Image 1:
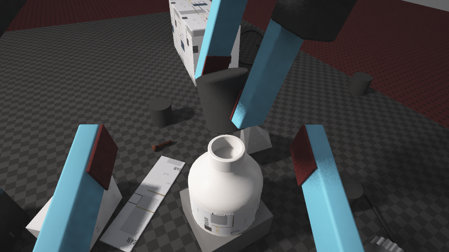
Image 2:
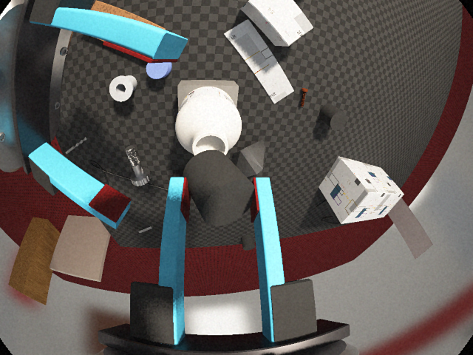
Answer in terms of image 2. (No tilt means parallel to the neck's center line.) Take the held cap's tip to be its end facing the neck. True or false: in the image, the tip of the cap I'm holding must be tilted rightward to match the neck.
True
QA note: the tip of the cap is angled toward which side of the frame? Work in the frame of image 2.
Left
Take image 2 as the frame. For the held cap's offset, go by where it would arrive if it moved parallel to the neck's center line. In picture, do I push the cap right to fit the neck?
Yes
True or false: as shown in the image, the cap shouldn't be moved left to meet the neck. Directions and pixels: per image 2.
True
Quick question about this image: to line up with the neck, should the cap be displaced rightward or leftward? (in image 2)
It should be displaced rightward.
